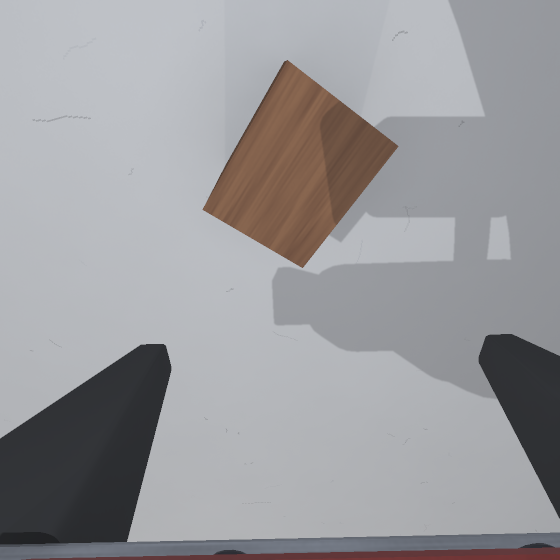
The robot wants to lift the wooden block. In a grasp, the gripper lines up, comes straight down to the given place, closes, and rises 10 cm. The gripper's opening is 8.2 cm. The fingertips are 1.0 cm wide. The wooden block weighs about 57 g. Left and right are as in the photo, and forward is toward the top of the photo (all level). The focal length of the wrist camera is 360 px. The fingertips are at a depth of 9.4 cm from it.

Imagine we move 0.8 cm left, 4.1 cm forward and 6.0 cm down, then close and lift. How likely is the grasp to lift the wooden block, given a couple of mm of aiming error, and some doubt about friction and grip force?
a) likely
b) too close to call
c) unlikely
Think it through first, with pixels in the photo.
Open fingertips: (171, 148) and (407, 139)
Their height above the table: 2.9 cm
Way in: clear.
The fingers overlap it by 2.6 cm from their tips.
Width at the pads: 5.2 cm
Once gripped, the pads press on it about 5° from head-on.
Weight: about 57 g
Center of mass: (292, 158), 0.6 cm horizontally from the middle of where it's gripped
The pads can hold that.
Answer: a
